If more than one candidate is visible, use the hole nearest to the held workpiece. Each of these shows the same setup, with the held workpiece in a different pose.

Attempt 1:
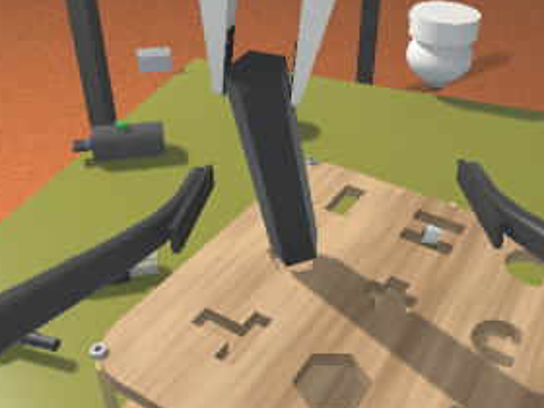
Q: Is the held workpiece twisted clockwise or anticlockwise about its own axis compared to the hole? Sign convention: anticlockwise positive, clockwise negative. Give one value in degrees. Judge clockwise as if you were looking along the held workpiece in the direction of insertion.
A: 8
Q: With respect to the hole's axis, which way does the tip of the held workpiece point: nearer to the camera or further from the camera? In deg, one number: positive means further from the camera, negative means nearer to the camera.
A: 14
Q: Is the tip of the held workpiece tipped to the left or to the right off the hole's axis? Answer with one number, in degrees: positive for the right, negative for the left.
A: 8
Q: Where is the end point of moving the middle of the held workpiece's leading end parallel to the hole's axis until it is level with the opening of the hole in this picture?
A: (295, 258)

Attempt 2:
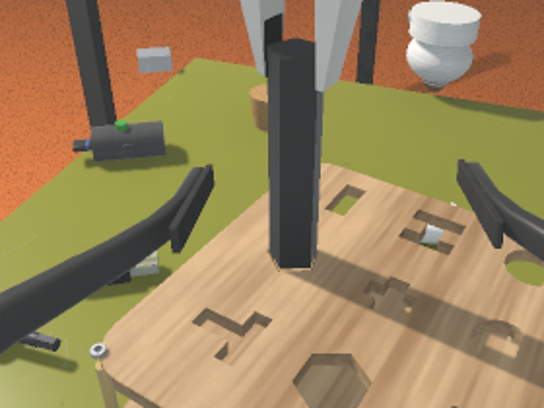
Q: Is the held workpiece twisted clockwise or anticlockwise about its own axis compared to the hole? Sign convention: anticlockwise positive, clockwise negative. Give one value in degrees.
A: 0
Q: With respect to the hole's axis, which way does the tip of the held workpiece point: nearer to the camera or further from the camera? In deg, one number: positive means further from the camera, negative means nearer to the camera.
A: 0
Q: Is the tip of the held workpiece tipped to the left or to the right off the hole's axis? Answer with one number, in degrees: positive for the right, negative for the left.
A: 0
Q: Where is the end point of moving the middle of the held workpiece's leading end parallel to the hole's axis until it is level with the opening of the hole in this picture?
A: (293, 255)

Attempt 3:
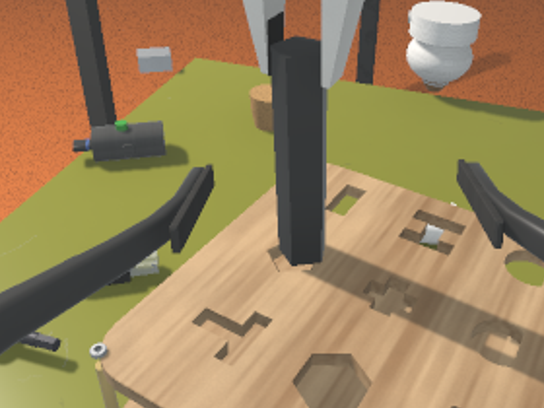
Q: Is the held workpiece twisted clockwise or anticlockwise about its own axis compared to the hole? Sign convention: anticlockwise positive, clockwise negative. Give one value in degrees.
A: 5
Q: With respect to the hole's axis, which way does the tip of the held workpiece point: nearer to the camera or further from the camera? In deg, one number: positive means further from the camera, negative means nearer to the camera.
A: 0
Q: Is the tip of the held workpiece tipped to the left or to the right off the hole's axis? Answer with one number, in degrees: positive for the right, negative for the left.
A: 2
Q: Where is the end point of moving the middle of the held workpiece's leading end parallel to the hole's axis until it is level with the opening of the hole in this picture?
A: (303, 251)

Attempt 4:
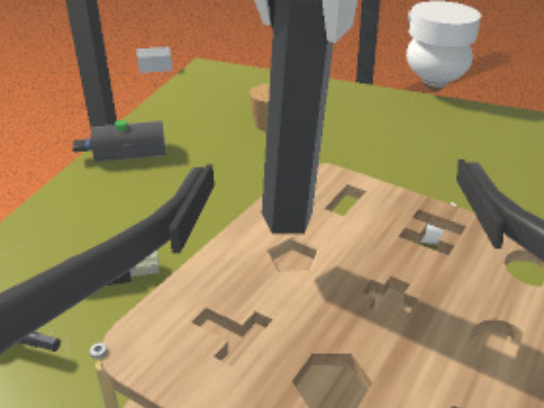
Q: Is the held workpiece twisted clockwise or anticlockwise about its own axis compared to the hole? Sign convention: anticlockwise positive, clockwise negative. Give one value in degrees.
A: -1
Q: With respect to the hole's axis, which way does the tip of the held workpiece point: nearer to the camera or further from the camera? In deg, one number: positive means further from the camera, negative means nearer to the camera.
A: 2
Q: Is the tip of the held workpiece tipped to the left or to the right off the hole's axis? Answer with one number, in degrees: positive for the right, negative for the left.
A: -4
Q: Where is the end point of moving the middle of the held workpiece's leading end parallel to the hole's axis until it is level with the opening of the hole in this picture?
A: (286, 261)

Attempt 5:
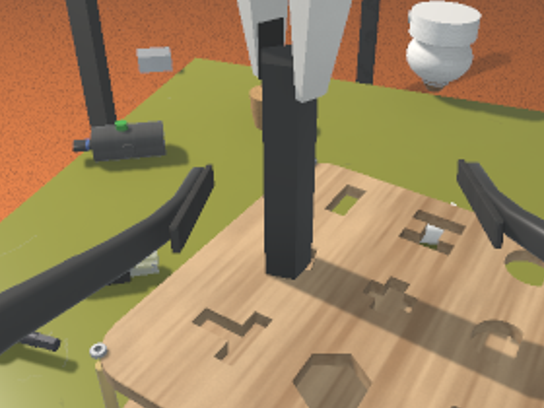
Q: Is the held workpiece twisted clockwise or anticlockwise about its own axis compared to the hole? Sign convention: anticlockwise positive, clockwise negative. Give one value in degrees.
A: -19
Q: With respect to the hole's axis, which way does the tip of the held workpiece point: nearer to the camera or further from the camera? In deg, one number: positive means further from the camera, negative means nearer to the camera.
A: 0
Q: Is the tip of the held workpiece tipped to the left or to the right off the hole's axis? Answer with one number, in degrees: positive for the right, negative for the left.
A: 0
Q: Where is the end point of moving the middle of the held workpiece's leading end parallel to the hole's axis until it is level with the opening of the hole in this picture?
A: (285, 263)

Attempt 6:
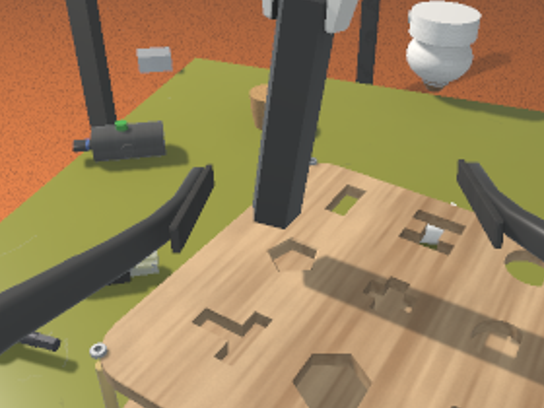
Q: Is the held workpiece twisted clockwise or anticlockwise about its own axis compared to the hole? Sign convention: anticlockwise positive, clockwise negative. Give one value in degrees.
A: -17
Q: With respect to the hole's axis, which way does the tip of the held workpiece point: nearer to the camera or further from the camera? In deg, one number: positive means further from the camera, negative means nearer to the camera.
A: 1
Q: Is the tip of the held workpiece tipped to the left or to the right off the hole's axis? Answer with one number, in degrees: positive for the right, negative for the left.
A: -7
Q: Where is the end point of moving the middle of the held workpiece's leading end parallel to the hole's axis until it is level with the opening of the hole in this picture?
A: (274, 252)

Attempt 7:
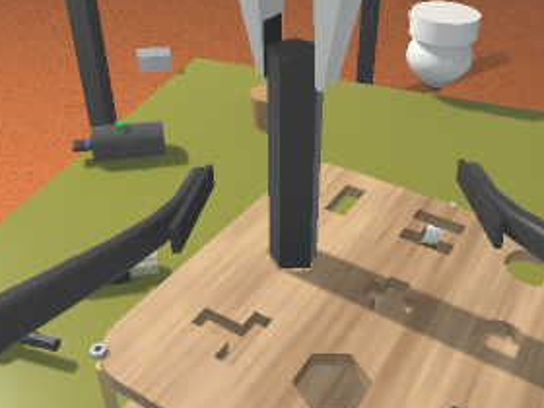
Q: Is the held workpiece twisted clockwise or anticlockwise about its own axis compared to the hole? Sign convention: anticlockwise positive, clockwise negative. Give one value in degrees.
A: 0
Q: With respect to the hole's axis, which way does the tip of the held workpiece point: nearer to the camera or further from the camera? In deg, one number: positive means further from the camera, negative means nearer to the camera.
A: 0
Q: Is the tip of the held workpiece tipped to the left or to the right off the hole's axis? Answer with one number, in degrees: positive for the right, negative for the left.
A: 0
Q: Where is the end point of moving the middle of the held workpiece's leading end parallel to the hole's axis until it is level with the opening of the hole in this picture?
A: (293, 255)

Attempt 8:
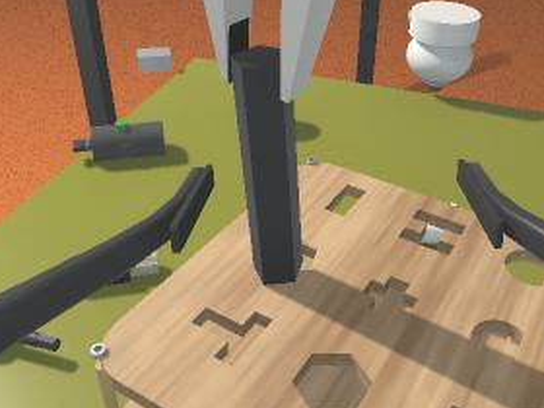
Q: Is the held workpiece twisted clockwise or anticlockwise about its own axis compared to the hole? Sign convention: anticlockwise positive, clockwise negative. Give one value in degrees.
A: 0
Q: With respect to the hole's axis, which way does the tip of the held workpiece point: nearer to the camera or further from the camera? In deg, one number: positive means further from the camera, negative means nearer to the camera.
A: -1
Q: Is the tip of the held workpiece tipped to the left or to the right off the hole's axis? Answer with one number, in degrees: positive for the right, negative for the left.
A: 4
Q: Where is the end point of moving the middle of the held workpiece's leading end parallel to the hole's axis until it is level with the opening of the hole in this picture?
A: (278, 270)
